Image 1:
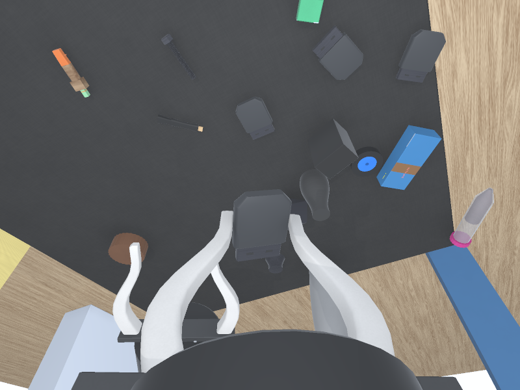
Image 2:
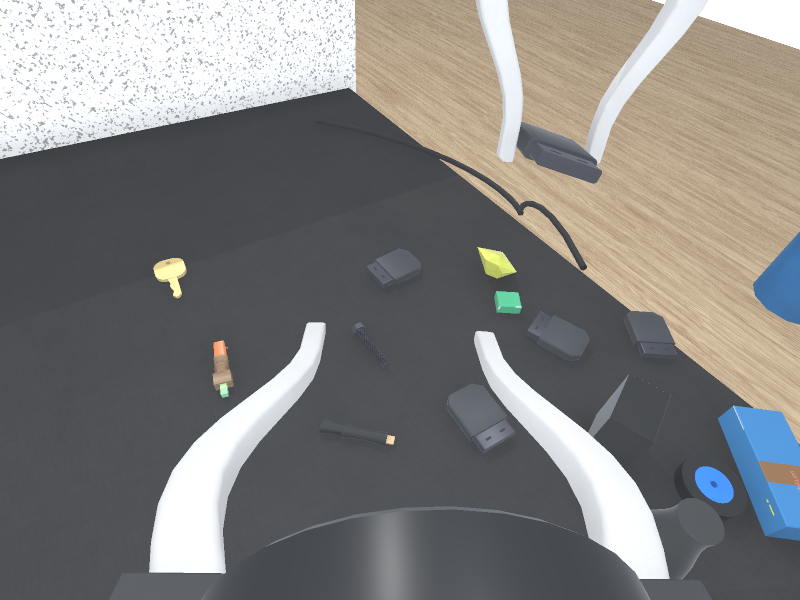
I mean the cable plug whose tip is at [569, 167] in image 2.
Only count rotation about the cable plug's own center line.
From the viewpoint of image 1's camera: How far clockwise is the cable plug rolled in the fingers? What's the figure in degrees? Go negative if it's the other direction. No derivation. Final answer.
-15
